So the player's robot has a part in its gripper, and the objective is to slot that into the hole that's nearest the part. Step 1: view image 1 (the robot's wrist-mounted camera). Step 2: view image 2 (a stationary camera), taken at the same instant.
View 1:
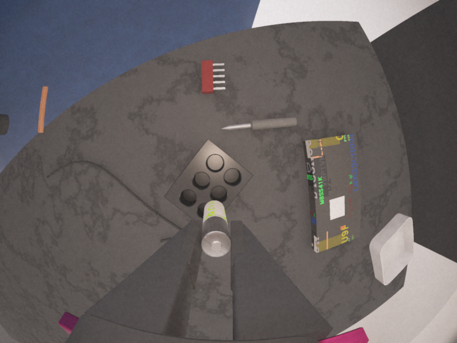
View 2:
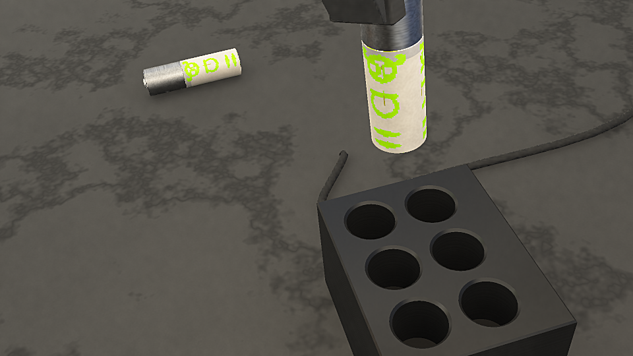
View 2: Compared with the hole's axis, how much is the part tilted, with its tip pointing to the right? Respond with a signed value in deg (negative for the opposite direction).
3

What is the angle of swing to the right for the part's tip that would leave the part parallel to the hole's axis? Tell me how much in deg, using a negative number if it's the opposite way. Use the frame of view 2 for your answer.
-3

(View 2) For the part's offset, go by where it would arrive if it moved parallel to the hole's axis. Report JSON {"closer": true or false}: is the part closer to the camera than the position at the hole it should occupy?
{"closer": false}

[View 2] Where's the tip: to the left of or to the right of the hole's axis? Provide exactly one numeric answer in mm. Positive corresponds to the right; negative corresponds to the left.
1.5
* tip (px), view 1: x=214, y=209
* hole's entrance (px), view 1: x=218, y=194
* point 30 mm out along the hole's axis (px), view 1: x=219, y=202
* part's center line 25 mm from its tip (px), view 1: x=215, y=224
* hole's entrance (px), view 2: x=393, y=266
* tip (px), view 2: x=399, y=136
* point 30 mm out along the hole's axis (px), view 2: x=393, y=197
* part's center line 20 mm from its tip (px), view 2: x=394, y=72
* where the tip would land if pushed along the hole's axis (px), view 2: x=398, y=258
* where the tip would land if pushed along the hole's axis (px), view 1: x=214, y=195

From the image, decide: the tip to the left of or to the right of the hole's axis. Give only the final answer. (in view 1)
left
